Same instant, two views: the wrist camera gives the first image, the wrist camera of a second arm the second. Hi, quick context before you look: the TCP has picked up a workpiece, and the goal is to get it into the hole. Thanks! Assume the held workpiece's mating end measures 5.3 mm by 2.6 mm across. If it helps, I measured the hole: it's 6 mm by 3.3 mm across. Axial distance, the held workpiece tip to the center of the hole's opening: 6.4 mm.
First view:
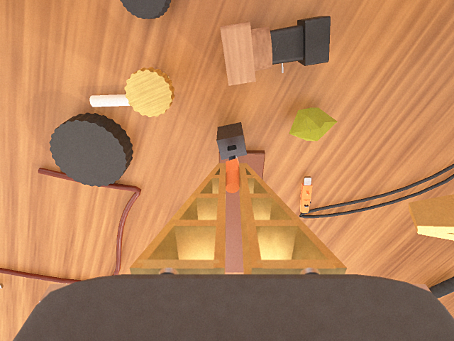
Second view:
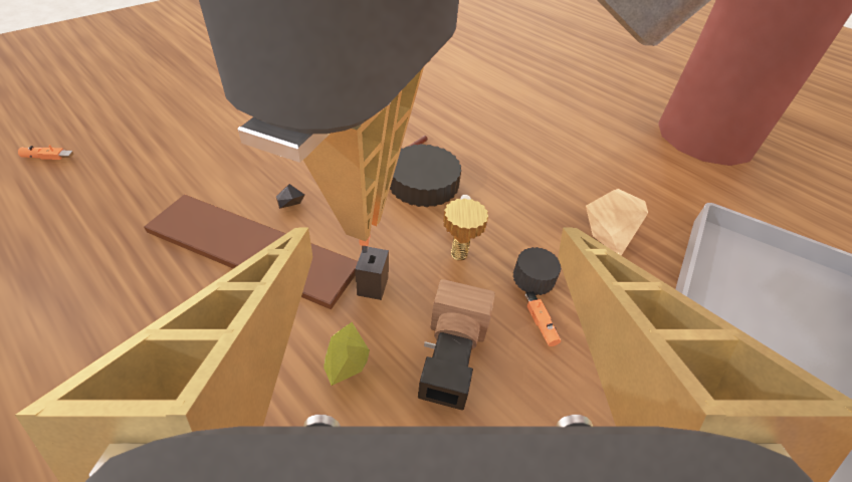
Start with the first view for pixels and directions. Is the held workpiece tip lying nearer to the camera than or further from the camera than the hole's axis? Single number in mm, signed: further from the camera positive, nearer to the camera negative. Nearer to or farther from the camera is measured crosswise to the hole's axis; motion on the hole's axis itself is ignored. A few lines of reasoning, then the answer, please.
The first view: leading end at [232, 157], hole at [231, 147]
The second view: leading end at [365, 249], hole at [372, 259]
Let g be the gap along the axis, d the offset away from the first view's camera, and s the offset to the right in the first view
s ≈ 0.3 mm
In the first view it looks 5.9 mm out along the axis: 0.43 g + 0.9 d = 5.9
In the second view it looks 5.2 mm out along the axis: 0.65 g + 0.33 d - 0.68 s = 5.2
Solving: g = 6.6 mm, d = 3.4 mm
So: 3.4
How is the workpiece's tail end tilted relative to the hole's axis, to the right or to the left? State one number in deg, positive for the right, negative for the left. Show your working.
Leading end at [232, 157]
30 mm back along its center line: [232, 185]
If it were straight, that would be at [233, 185]
The difference has a component of 1.5 px to the left
At about 1.99 px/mm, that's 1.5 / 1.99 = 0.8 mm
Its tail end leans asin(0.8 / 30) = 2° that way, so its leading end points to the right
So: -2
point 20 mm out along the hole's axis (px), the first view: [232, 163]
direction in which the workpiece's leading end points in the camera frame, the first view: [0.02, -0.51, 0.86]
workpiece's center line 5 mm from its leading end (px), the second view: [365, 242]
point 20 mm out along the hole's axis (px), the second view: [371, 232]
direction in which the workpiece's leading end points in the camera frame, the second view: [-0.07, 0.70, 0.71]
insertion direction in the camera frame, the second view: [-0.06, 0.68, 0.73]
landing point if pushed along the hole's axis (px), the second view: [365, 257]
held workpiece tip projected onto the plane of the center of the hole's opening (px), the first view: [232, 152]
